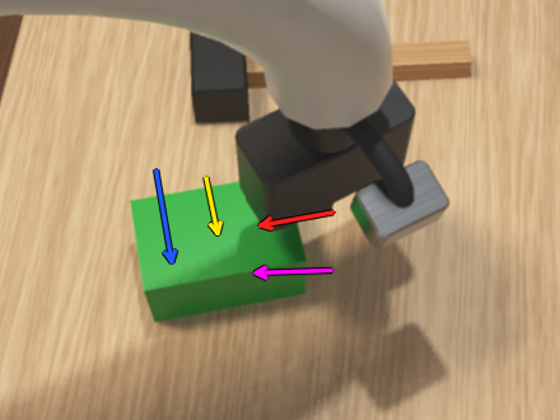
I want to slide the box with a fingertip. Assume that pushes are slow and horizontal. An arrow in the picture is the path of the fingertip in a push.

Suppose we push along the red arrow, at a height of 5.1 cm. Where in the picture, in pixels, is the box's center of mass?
(219, 248)

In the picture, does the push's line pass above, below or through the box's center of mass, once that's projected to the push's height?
Through it

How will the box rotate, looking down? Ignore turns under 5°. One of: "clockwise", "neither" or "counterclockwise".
neither
